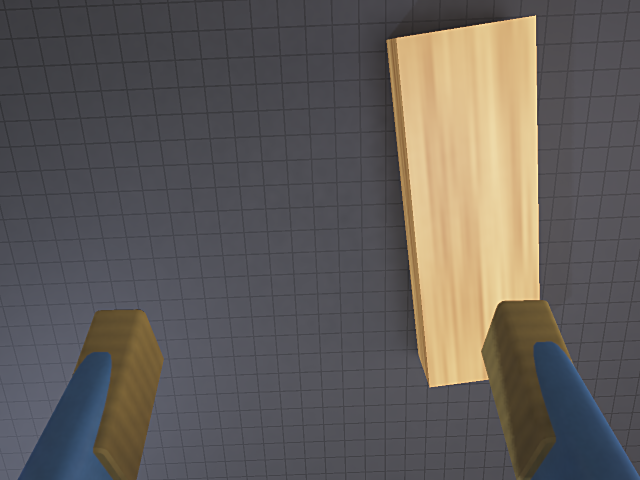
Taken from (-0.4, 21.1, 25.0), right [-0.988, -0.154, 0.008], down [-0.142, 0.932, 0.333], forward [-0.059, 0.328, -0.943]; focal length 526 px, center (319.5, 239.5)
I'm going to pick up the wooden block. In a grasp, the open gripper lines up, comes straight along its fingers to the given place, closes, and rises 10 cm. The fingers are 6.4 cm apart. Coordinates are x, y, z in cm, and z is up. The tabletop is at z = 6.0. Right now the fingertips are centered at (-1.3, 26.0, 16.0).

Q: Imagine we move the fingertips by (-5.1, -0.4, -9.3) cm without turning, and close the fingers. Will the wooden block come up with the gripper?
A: Yes.

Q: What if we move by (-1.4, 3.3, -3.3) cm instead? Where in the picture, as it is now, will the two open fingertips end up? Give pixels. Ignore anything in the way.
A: (236, 384) and (469, 379)

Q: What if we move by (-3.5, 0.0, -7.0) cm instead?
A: (328, 240) and (527, 236)
